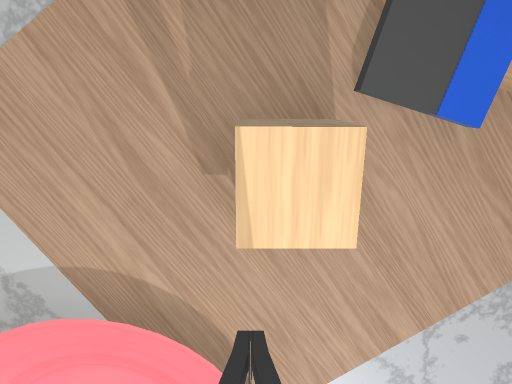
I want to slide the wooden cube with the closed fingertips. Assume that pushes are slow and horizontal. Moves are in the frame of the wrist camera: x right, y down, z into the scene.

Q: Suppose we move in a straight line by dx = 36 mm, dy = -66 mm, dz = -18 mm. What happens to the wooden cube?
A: It slides, and turns counterclockwise by about 15° (seen from above).

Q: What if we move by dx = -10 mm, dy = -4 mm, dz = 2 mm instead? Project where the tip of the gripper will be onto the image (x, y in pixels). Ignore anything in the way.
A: (231, 330)

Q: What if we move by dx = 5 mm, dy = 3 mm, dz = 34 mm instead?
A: (259, 319)

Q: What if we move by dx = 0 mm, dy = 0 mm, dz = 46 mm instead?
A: (251, 309)
